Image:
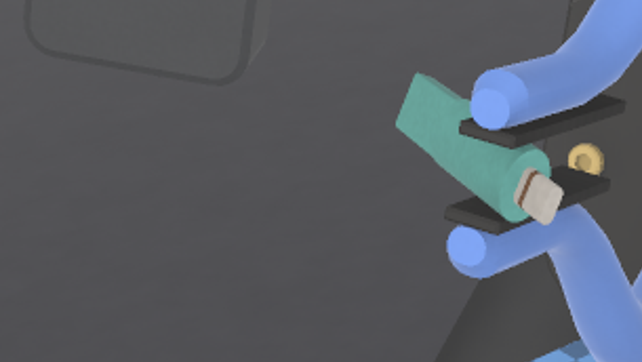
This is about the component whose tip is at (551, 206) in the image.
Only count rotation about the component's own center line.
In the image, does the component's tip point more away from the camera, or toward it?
toward

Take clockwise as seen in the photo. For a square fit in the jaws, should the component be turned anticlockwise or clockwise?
anticlockwise

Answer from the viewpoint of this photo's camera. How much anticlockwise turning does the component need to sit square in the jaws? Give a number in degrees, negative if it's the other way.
+14
